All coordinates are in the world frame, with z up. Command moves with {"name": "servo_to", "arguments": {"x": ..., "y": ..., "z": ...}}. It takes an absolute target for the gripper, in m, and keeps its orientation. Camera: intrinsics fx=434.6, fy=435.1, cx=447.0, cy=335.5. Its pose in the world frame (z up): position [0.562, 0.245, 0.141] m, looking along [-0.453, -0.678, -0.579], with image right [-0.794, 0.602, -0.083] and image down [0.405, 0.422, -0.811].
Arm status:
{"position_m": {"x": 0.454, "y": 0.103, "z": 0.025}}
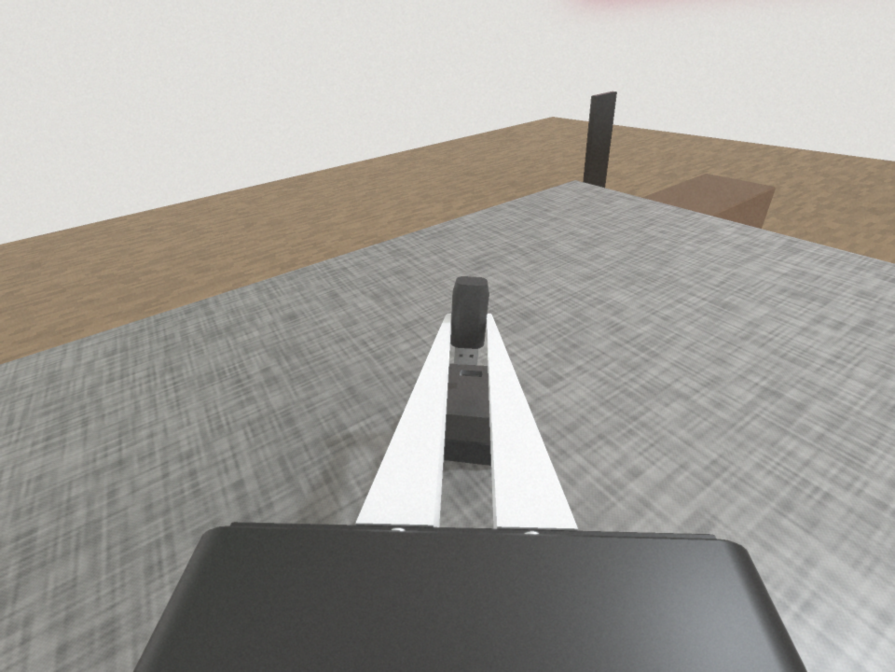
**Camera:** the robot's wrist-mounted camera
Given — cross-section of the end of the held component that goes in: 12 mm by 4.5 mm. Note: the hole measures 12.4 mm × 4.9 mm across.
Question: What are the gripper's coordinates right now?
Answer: {"x": 0.454, "y": 0.103, "z": 0.025}
